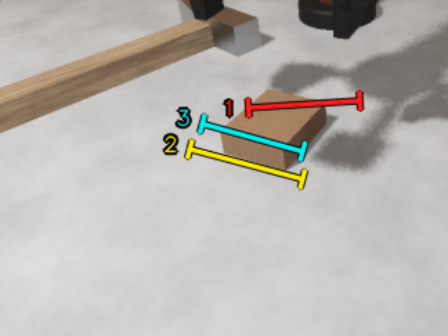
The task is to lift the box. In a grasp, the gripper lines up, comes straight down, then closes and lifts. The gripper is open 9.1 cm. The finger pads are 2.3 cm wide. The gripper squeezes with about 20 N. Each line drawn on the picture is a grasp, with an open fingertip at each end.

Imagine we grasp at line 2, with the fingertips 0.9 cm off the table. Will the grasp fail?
Yes
